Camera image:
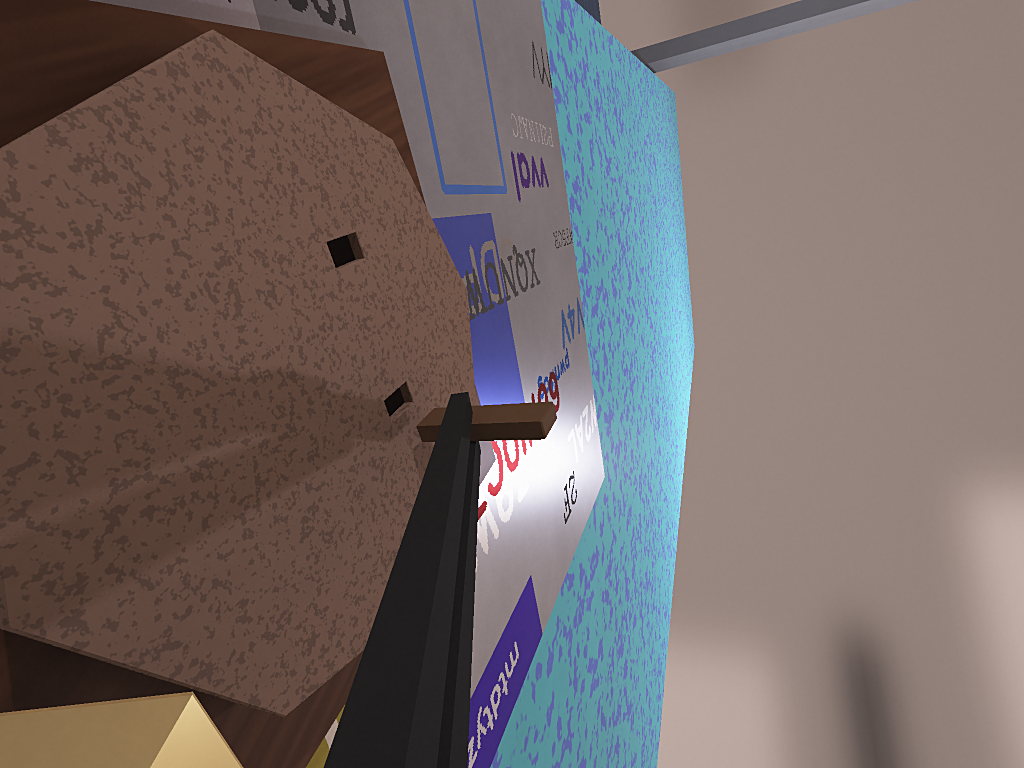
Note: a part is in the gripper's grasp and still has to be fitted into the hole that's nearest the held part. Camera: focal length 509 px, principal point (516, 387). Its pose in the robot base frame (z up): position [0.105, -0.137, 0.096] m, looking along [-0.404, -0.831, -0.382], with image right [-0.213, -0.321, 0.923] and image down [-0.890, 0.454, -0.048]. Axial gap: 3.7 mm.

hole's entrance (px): (399, 401)
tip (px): (427, 424)
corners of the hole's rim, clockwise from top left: (384, 401), (406, 381), (413, 402), (392, 422)
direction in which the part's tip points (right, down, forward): [-0.90, 0.06, 0.43]
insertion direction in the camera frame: [-0.92, 0.05, 0.38]
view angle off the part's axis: 54.7°
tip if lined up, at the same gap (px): (411, 401)
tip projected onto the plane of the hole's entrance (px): (415, 425)

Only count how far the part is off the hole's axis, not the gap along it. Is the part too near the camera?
No

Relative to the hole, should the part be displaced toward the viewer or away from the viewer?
Toward the viewer

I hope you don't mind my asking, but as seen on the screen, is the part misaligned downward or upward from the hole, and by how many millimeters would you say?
Downward, 6.7 mm

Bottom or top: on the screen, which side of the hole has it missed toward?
bottom

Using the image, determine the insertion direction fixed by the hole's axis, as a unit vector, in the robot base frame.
[0.00, 0.00, -1.00]

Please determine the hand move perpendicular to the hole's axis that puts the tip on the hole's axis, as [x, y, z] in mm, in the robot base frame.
[9.5, 3.5, 0.0]

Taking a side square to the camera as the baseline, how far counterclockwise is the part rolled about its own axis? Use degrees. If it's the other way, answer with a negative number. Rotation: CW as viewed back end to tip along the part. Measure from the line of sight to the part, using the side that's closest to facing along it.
29.7

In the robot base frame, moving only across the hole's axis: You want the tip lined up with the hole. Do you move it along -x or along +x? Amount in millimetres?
+x, 9.5 mm

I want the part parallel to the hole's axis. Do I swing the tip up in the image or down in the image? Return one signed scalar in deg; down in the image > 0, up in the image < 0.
-0.8
